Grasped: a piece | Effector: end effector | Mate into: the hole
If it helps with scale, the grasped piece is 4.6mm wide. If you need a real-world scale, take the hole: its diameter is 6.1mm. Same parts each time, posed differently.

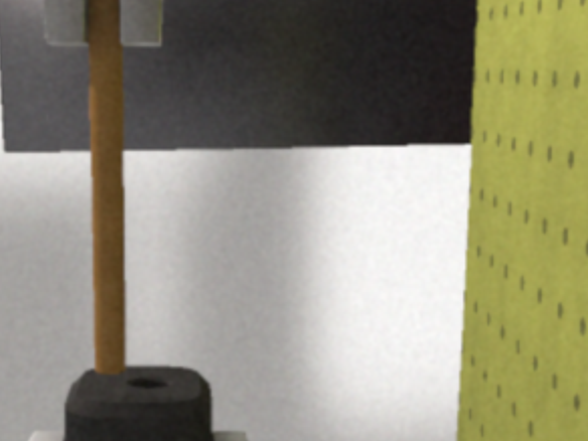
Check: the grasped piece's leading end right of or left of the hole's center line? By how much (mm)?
Left, 5.9 mm

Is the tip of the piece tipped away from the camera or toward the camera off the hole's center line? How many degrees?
0°

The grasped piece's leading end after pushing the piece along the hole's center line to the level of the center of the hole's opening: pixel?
(110, 395)

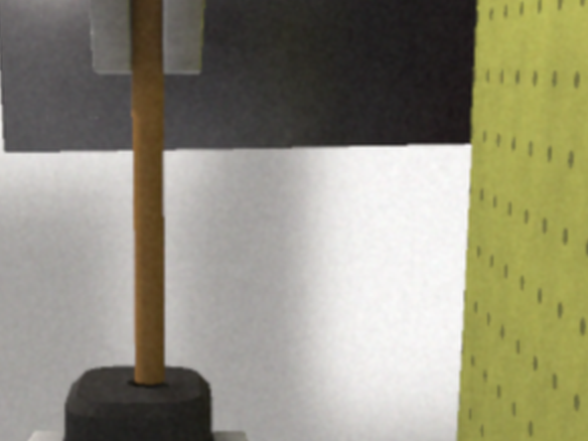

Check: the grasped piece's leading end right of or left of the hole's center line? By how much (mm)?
0.0 mm

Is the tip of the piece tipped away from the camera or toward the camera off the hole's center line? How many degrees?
0°

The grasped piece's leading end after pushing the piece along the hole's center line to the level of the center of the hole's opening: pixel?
(149, 382)

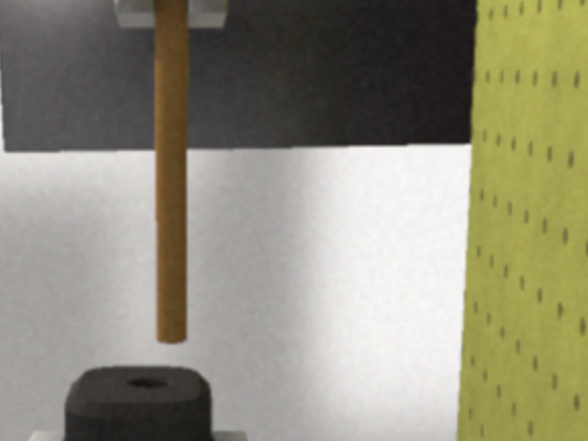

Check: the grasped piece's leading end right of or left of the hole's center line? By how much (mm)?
Right, 3.3 mm

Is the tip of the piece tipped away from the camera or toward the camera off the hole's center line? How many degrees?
0°

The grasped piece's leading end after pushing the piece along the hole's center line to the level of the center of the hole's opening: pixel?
(171, 387)

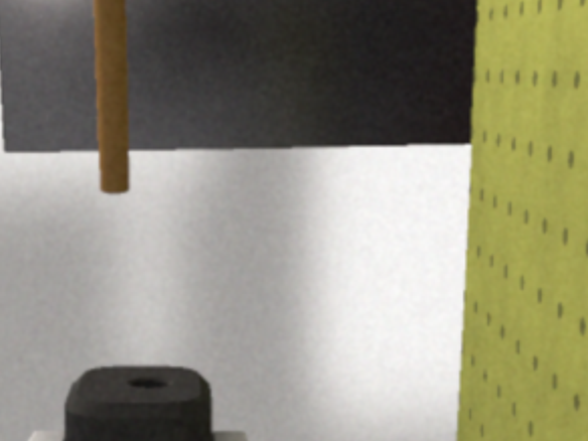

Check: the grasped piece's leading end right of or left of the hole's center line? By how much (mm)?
Left, 5.1 mm

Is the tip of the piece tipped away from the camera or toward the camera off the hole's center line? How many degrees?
Away, 10°

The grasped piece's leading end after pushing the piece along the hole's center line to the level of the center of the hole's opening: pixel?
(117, 372)

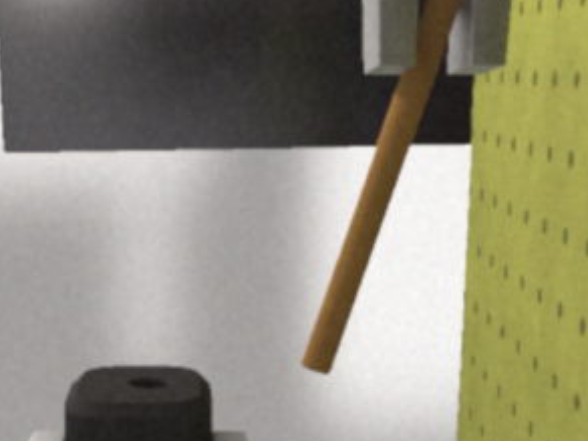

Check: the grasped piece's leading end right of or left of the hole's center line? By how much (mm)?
Right, 25.1 mm

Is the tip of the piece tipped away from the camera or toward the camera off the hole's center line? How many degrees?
Toward, 3°

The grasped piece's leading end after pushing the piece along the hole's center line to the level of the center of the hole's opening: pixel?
(314, 386)

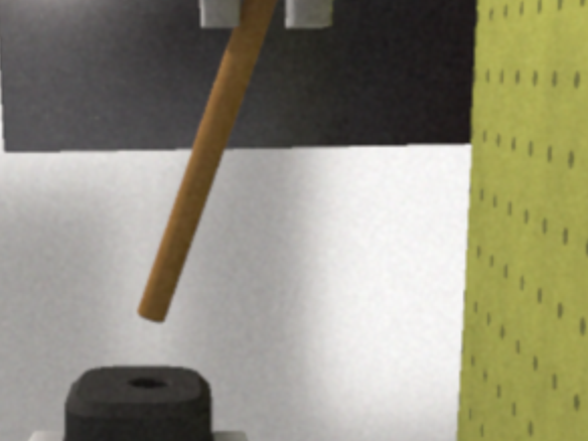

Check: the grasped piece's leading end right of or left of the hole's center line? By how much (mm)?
Right, 0.1 mm

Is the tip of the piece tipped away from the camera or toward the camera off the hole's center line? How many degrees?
0°

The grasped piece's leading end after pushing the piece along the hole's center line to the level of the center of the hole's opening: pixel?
(150, 376)

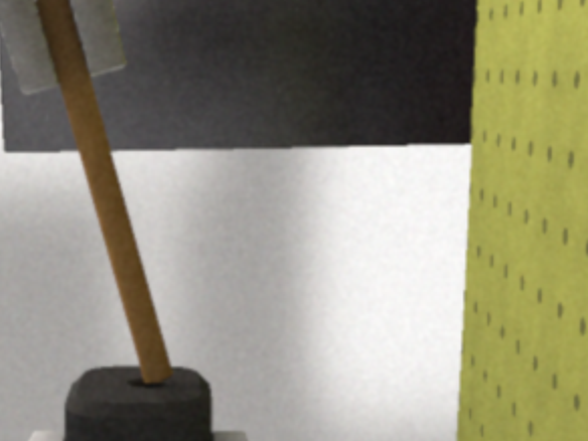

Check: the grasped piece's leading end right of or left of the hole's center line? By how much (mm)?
Right, 1.4 mm

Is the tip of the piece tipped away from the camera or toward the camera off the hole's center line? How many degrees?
0°

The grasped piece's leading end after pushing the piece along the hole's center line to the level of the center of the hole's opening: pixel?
(159, 383)

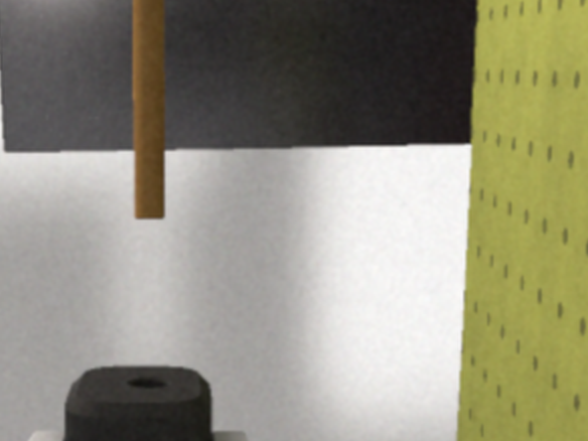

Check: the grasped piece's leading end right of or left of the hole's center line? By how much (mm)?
Right, 0.1 mm

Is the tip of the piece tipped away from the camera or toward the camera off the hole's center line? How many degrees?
Toward, 4°

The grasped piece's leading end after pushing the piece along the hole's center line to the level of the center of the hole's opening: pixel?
(150, 377)
